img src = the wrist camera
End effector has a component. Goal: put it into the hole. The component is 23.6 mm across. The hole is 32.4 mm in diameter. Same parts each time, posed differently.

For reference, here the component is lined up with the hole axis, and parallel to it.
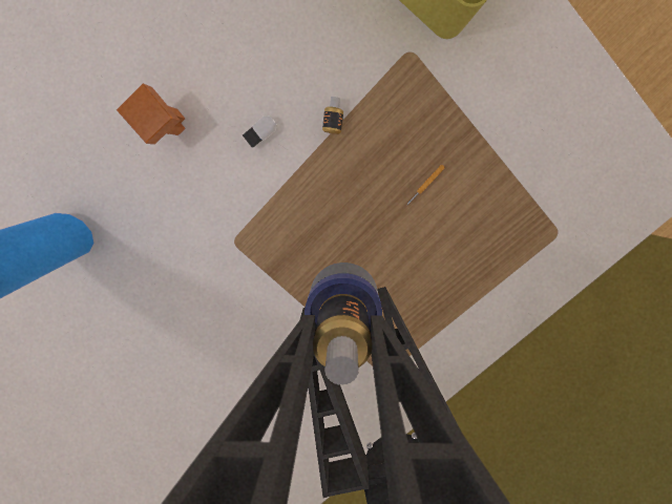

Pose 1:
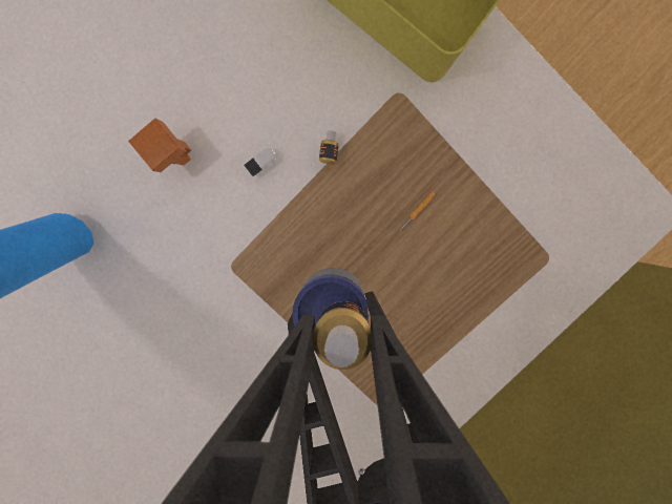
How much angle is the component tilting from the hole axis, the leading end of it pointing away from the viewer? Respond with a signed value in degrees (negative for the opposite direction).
+11
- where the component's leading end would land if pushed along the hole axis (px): (343, 322)
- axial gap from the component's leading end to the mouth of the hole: 3.6 mm

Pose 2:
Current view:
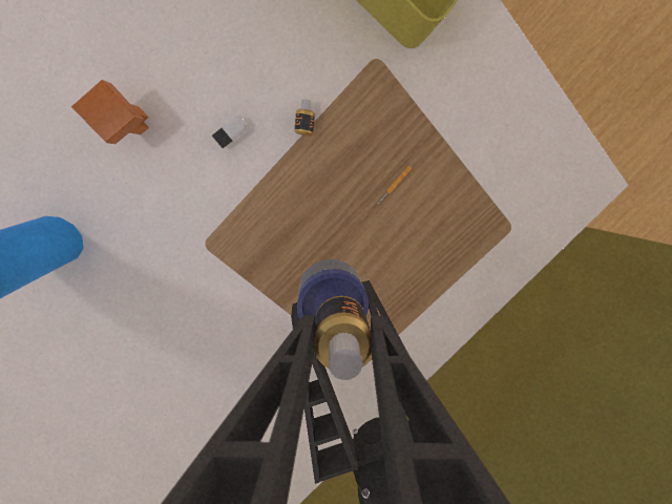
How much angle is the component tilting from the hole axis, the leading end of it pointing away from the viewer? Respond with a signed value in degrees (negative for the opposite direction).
+6
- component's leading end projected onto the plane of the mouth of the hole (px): (338, 306)
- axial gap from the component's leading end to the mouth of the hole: 11.6 mm

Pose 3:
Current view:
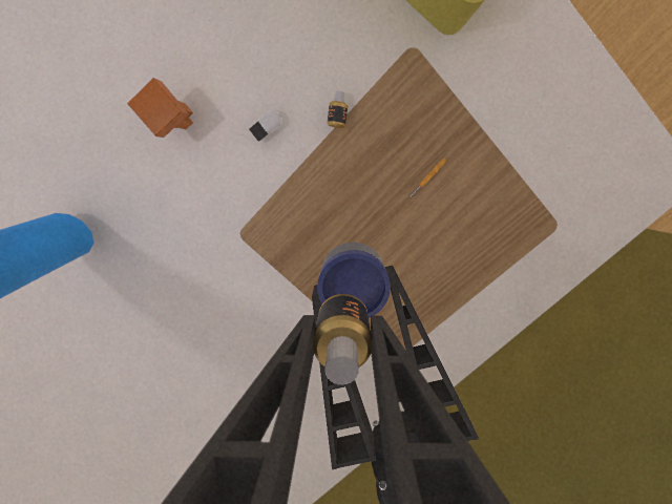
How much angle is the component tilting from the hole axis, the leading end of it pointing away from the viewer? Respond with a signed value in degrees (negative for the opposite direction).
0
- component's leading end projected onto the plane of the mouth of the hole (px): (343, 303)
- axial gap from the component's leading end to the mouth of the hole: 11.2 mm

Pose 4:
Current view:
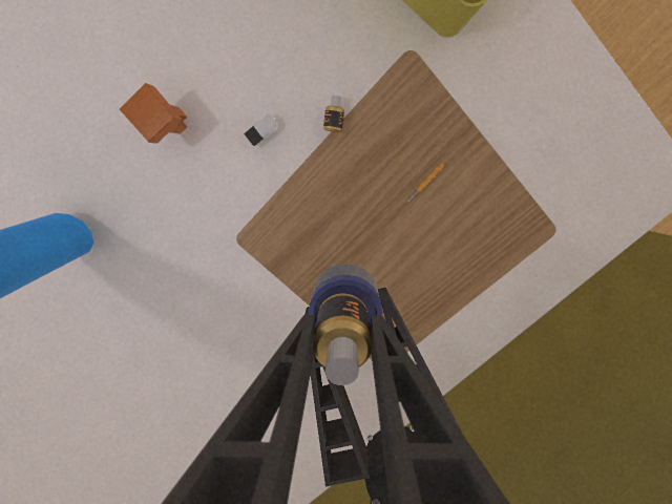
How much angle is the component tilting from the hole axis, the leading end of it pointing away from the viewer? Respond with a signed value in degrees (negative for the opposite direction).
0
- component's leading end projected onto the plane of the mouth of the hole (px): (343, 308)
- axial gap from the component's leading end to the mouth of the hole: 5.8 mm

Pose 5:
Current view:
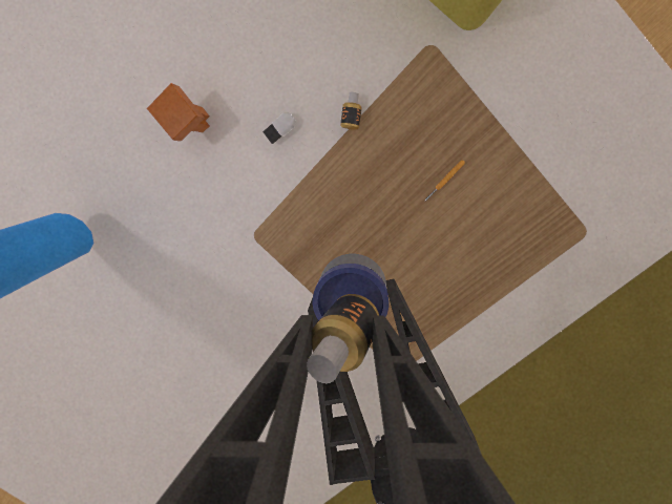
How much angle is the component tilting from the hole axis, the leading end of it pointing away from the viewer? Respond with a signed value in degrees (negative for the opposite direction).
-3
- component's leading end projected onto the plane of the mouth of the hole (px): (357, 310)
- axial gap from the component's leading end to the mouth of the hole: 4.0 mm

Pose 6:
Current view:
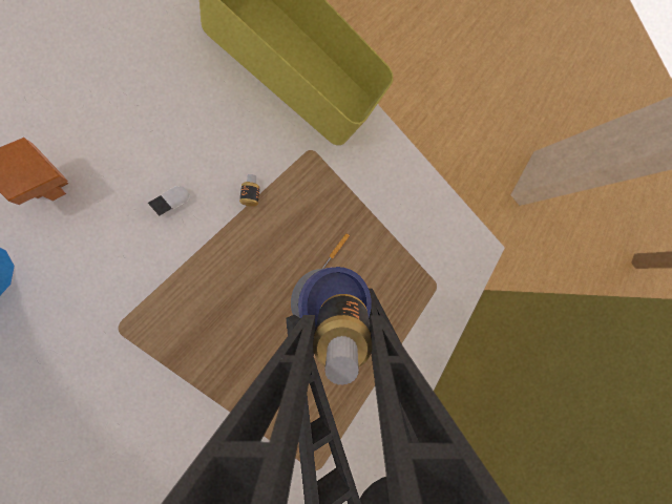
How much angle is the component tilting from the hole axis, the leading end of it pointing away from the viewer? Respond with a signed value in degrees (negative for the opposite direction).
+18
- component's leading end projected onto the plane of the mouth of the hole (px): (339, 313)
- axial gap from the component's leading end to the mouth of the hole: 5.3 mm
